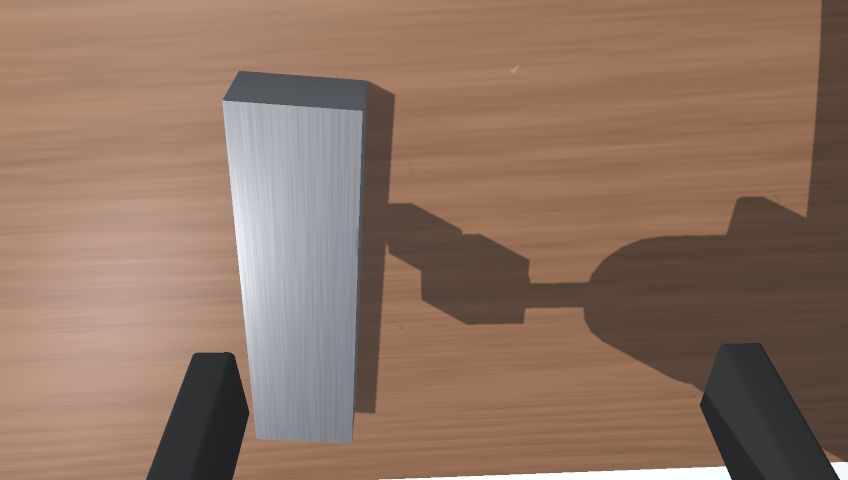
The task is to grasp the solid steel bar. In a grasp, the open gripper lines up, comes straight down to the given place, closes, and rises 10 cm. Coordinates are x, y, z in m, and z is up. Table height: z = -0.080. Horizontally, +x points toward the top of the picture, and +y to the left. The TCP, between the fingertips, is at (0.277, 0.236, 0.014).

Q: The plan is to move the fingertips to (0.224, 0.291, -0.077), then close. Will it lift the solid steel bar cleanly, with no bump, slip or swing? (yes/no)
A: yes

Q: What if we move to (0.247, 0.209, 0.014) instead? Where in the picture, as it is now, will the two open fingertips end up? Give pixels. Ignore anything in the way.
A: (372, 465) and (787, 458)

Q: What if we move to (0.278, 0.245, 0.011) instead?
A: (205, 370) and (665, 362)

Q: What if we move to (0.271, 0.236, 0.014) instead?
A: (247, 401) and (701, 393)

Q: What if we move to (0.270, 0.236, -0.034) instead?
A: (282, 273) and (642, 267)
